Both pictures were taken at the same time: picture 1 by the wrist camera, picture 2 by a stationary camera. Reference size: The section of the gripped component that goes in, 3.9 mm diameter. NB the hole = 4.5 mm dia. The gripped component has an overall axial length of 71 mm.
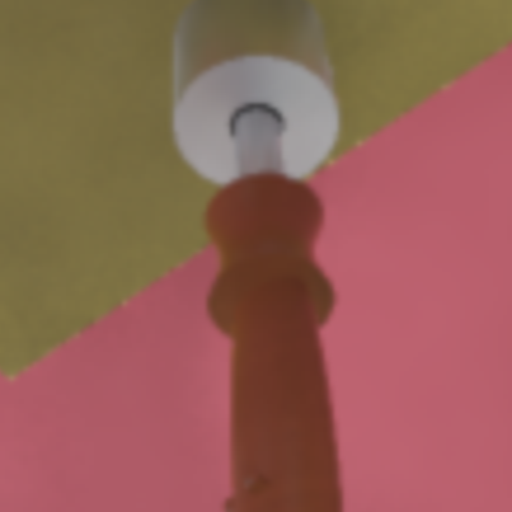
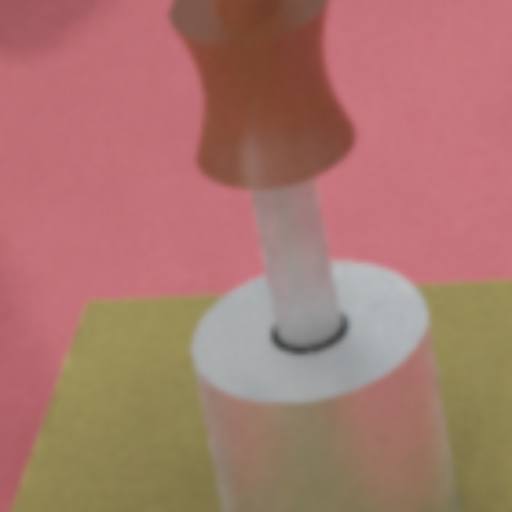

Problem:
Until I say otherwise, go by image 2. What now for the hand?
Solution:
It's lined up and straight, so slide it straight in.
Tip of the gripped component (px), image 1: (256,126)
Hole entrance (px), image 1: (256,125)
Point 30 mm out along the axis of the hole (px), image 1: (277,376)
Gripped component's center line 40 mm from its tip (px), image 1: (285,490)
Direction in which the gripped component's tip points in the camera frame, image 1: [0.00, -0.69, 0.72]
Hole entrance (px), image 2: (309,330)
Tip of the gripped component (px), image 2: (309,328)
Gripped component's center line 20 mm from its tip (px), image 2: (256,36)
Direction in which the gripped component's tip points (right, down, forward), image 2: [0.14, 0.93, 0.34]
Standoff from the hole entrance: 0.0 cm
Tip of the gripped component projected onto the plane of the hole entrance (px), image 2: (309,330)
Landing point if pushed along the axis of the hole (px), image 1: (256,125)
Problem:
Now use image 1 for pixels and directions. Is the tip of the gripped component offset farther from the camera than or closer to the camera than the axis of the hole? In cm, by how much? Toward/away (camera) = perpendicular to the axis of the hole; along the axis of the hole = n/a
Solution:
0.0 cm
